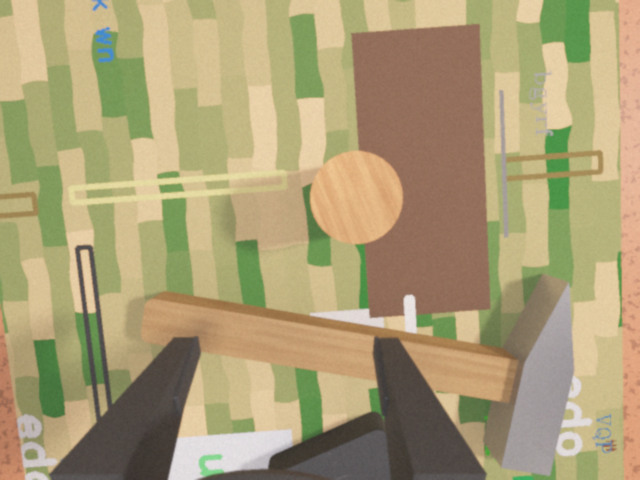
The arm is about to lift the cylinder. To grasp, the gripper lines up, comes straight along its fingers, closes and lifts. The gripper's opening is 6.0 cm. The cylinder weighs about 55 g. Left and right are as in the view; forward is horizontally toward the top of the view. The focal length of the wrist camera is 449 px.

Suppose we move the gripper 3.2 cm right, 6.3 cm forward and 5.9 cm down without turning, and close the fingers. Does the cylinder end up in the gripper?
Yes.

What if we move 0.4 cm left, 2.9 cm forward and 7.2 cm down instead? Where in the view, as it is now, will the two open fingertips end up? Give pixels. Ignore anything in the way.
(228, 240) and (348, 240)

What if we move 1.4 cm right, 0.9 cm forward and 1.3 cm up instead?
(231, 329) and (421, 329)

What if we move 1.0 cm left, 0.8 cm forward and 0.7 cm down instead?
(176, 317) and (343, 317)

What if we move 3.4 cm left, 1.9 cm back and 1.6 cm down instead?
(124, 378) and (280, 378)

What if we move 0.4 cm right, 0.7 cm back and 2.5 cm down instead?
(226, 341) and (375, 341)

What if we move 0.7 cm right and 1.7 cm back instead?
(220, 391) and (391, 391)
